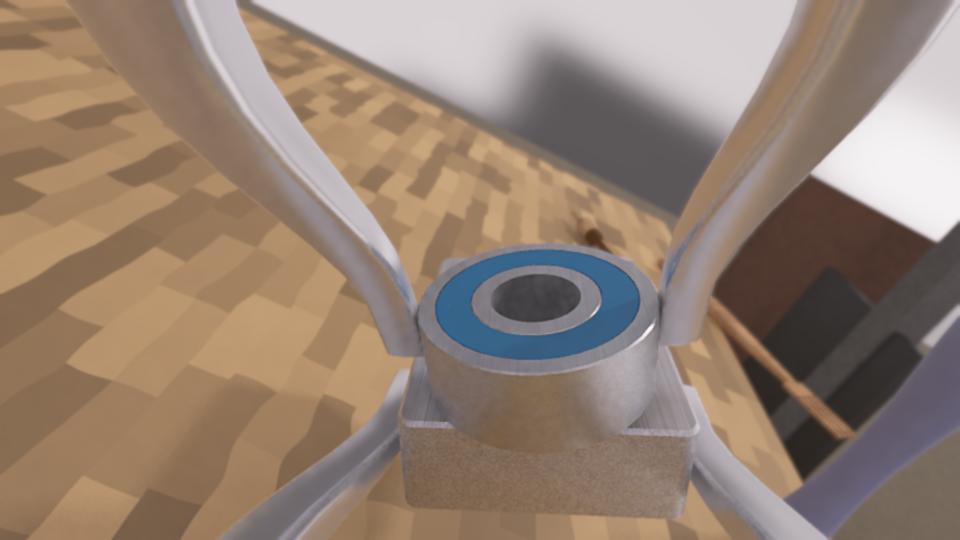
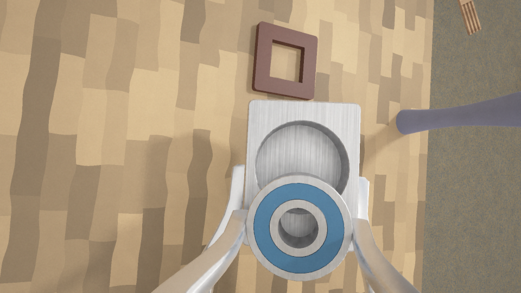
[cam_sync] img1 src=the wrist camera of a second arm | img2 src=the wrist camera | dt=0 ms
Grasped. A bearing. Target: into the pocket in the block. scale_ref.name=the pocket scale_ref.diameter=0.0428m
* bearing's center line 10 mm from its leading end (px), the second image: [298, 224]
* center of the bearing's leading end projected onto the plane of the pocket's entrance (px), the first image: [539, 378]
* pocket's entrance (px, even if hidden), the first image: [540, 316]
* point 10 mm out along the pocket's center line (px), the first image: [541, 276]

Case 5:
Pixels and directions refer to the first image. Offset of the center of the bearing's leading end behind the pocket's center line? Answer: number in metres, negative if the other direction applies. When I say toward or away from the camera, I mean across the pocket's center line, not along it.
-0.0231
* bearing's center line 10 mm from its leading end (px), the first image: [537, 324]
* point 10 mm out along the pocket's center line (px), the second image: [303, 167]
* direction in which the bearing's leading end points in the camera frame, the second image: [0.13, 0.02, 0.99]

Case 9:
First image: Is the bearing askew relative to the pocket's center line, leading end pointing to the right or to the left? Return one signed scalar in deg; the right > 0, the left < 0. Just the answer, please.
+5
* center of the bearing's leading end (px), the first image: [540, 368]

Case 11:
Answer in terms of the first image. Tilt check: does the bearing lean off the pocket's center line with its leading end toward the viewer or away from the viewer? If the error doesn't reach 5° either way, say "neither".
neither
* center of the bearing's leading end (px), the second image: [298, 219]
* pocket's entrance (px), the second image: [301, 167]
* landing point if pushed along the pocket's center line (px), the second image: [298, 218]

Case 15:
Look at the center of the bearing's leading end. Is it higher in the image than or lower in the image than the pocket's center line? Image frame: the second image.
lower
